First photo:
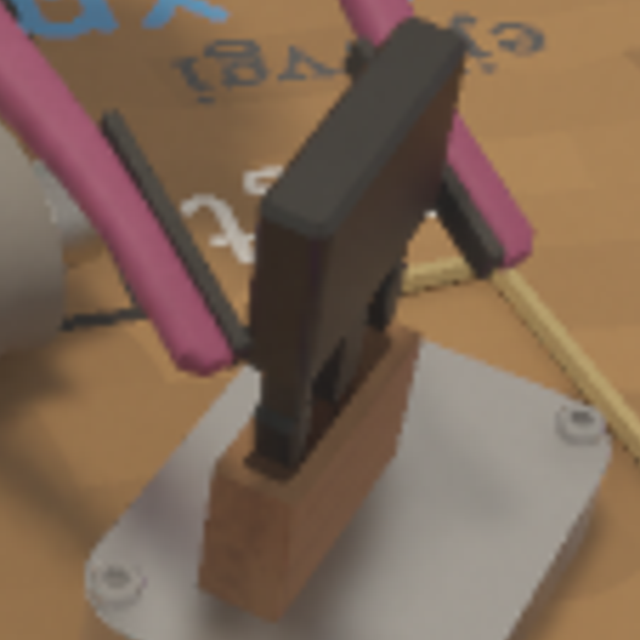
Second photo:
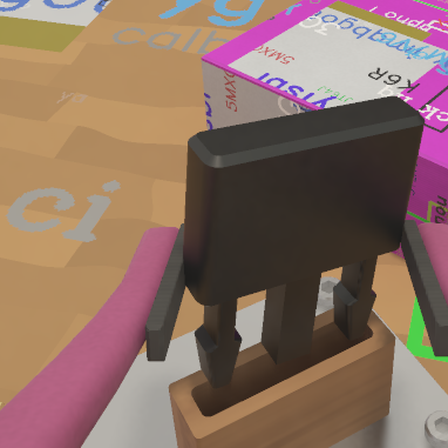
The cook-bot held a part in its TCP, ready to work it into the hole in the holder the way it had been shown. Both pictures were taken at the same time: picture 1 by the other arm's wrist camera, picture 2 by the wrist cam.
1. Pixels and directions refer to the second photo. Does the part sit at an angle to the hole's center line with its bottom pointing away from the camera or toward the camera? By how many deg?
Toward, 5.8°

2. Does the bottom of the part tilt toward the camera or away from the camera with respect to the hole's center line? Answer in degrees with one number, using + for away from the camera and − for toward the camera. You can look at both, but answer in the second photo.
-5.8
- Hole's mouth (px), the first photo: (321, 399)
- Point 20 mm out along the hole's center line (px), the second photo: (282, 269)
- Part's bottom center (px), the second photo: (284, 350)
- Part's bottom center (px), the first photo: (325, 382)
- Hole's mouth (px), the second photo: (285, 361)
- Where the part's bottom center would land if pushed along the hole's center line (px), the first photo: (322, 399)
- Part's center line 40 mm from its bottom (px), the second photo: (313, 123)

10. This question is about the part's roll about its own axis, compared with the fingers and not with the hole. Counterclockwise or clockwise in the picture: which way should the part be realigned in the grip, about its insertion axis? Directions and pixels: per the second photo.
clockwise

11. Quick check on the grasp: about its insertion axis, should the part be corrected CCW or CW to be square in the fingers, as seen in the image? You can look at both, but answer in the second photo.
CW
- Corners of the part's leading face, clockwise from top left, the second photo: (199, 365), (347, 315), (364, 335), (213, 389)
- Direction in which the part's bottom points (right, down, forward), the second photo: [-0.11, 0.88, 0.47]
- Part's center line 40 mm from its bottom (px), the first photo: (368, 115)
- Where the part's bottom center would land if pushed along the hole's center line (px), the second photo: (285, 361)
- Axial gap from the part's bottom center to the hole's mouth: 2.6 mm

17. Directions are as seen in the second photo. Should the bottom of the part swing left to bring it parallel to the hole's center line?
No

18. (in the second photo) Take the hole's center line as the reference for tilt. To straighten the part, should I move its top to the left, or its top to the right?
Top to the left
